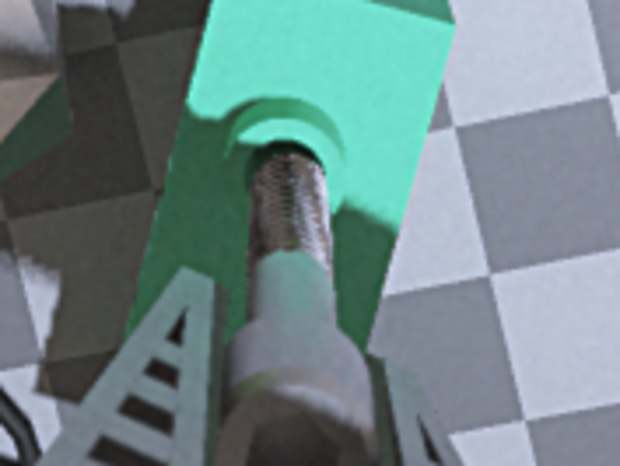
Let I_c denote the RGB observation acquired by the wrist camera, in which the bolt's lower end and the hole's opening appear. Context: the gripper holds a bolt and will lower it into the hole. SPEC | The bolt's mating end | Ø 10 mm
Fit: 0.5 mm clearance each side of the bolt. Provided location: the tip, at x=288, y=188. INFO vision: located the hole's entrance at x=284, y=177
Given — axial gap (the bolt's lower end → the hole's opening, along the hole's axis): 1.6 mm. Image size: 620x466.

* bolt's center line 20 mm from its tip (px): x=289, y=280
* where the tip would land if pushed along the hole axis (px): x=289, y=181
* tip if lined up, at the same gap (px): x=284, y=184
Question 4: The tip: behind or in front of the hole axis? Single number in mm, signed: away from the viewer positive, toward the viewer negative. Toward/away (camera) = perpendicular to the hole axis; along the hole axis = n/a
0.5
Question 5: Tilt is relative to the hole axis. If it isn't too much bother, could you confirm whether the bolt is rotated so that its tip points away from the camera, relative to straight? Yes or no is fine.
Yes
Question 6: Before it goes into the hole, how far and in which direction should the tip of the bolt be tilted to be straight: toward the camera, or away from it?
3° toward the camera
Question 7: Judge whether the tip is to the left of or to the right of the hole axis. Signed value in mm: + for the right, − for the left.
0.6
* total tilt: 3 degrees
